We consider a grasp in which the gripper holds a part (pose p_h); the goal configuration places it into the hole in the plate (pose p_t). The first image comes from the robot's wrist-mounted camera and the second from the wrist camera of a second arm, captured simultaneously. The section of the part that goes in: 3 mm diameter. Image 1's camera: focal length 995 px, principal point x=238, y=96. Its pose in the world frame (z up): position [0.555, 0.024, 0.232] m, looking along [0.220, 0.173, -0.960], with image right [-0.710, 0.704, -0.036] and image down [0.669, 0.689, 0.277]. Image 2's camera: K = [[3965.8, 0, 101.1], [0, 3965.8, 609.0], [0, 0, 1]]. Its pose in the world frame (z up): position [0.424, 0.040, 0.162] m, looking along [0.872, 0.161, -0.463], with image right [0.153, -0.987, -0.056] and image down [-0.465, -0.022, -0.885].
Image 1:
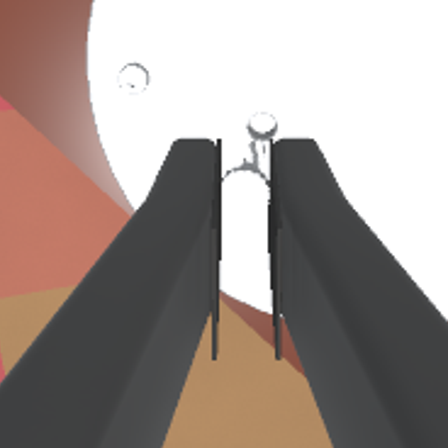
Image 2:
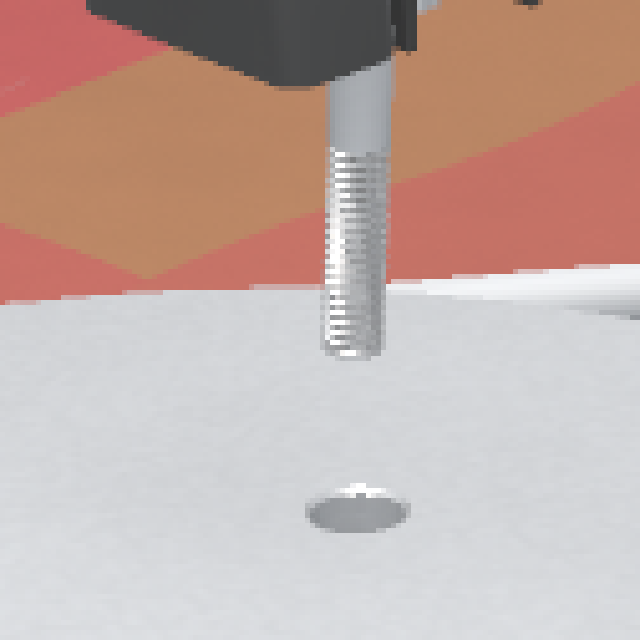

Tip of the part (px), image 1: x=256, y=148
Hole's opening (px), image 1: x=262, y=127
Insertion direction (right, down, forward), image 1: [0.04, -0.28, 0.96]
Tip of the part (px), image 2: x=352, y=348
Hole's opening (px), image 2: x=357, y=509
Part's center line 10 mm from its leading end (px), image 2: x=359, y=143
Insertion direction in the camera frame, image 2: [0.06, 0.88, 0.46]
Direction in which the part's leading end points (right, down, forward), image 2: [0.00, 0.90, 0.43]
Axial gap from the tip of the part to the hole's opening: 7.8 mm
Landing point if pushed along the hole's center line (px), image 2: x=356, y=498
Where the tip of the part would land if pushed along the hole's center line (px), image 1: x=257, y=132
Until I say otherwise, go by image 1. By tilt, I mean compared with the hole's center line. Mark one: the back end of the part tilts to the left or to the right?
left
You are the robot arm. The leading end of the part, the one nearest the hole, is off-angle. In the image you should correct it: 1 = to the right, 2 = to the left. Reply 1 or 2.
2
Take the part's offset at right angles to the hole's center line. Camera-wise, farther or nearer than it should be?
Farther
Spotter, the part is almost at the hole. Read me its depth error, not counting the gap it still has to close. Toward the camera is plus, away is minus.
-1.0 mm
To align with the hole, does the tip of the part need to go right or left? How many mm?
Right, 0.7 mm
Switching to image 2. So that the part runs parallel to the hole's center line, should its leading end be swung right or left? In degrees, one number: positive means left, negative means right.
-3
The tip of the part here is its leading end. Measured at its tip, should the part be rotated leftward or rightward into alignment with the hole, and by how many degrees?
Rightward, 3°
